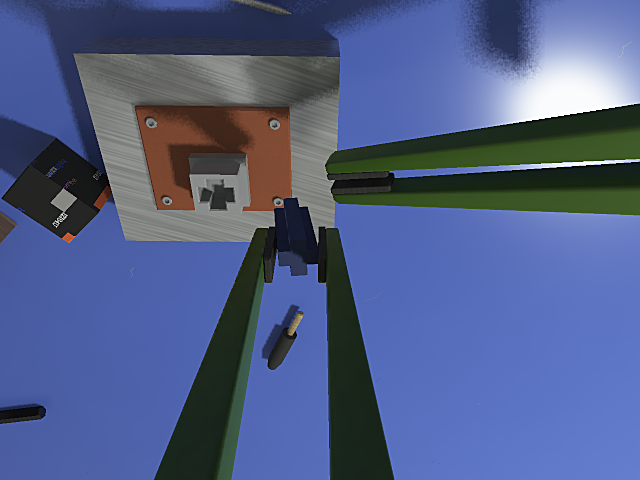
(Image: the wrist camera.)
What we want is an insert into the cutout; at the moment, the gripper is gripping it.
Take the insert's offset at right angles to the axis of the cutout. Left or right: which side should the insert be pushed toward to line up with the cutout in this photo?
left
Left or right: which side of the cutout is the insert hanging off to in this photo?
right
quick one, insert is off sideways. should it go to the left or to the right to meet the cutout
to the left
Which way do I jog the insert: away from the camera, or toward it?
away
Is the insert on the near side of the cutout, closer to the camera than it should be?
Yes
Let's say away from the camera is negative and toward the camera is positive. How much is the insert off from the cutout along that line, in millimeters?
+10 mm
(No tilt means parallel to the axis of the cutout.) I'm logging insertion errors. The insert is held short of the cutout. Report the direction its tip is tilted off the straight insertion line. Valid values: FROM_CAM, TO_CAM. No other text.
FROM_CAM
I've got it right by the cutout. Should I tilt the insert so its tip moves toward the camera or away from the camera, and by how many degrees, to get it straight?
Tip toward the camera, 12°
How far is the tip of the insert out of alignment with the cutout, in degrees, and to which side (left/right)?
4 degrees, left
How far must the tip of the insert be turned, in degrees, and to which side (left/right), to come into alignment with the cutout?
4 degrees, right
